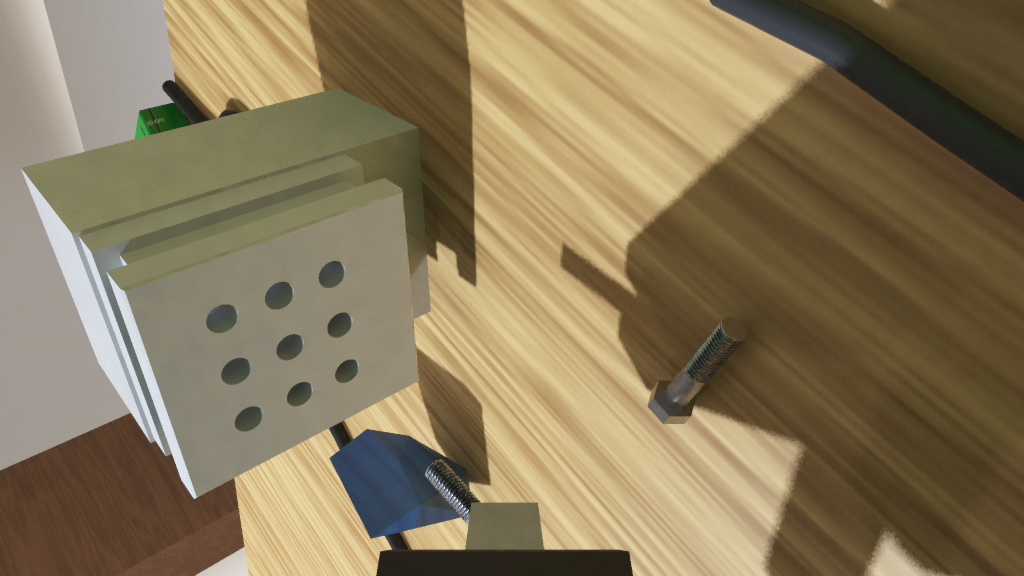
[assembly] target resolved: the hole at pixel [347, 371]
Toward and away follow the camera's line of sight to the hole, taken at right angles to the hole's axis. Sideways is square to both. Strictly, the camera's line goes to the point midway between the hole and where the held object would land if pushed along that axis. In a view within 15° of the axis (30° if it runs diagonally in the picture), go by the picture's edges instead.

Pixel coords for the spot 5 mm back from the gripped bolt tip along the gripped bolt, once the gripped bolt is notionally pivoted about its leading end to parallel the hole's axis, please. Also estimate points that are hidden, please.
(452, 486)
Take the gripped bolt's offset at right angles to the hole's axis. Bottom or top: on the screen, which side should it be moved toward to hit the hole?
top
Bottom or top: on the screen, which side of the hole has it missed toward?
bottom
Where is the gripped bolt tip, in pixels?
(434, 468)
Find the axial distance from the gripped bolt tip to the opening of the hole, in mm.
25.0 mm
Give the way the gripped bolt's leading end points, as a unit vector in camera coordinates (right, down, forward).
[-0.64, -0.55, 0.54]
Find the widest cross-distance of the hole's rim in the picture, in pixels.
28 px
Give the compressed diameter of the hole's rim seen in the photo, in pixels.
19 px
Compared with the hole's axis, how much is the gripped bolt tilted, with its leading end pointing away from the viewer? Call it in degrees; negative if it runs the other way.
-7
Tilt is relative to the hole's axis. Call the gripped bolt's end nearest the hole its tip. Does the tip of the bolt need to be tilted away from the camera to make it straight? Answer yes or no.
yes
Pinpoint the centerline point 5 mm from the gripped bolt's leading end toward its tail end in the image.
(452, 488)
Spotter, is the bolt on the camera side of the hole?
No
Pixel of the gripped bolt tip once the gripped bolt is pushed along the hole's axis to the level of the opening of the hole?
(354, 391)
